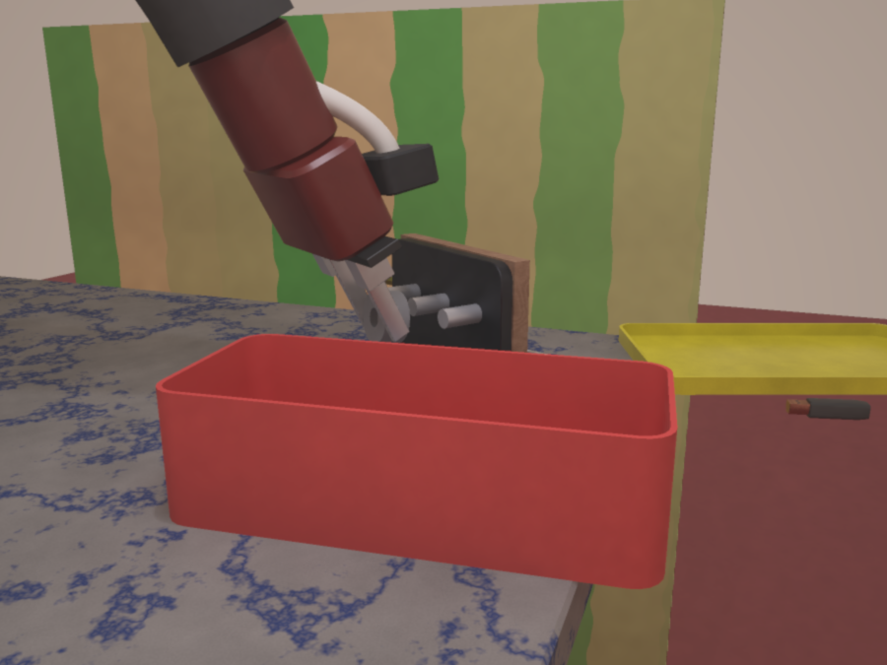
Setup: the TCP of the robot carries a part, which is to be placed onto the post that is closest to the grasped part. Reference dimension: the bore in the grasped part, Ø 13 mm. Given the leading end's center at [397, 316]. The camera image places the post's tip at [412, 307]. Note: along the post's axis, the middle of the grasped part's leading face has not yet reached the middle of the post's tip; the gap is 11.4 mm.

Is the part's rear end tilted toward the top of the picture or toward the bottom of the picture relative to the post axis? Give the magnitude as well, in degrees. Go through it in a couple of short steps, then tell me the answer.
Leading end at [397, 316]
10 mm back along its center line: [384, 317]
If it were straight, that would be at [384, 318]
The difference has a component of 1.7 px toward the top of the picture
At about 1.49 px/mm, that's 1.7 / 1.49 = 1.1 mm
Its rear end leans asin(1.1 / 10) = 6° that way, so its leading end points toward the bottom of the picture
Answer: 6 degrees up

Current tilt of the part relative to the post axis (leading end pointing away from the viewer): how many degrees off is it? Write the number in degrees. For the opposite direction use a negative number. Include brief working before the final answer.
Leading end at [397, 316]
10 mm back along its center line: [384, 317]
If it were straight, that would be at [384, 318]
The difference has a component of 0.2 px away from the viewer
At about 0.7 px/mm, that's 0.2 / 0.7 = 0.3 mm
Its rear end leans asin(0.3 / 10) = 2° that way, so its leading end points toward the viewer
Answer: -2
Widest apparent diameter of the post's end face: 18 px
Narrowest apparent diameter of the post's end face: 9 px
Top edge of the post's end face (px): [410, 298]
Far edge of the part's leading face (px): [386, 318]
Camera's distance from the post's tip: 52.1 cm
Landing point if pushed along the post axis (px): [412, 314]
